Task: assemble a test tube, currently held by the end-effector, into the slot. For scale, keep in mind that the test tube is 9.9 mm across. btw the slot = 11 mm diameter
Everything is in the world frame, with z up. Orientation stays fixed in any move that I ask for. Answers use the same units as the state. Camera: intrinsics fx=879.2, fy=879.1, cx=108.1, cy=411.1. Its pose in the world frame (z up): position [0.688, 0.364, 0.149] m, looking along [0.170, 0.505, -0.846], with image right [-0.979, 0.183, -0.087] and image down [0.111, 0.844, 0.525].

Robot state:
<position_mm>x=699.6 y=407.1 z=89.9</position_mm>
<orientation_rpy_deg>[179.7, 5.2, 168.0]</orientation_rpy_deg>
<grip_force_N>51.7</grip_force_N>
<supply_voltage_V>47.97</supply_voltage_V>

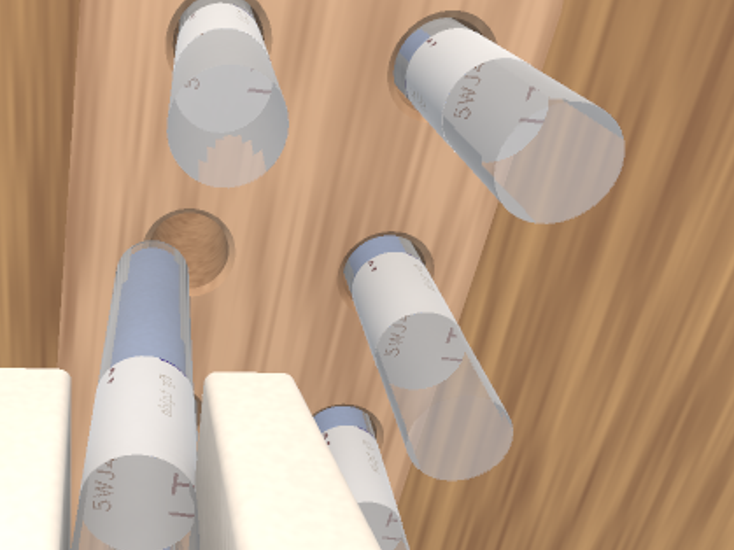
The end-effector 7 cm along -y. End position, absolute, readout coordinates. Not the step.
x=699.6 y=337.1 z=89.9
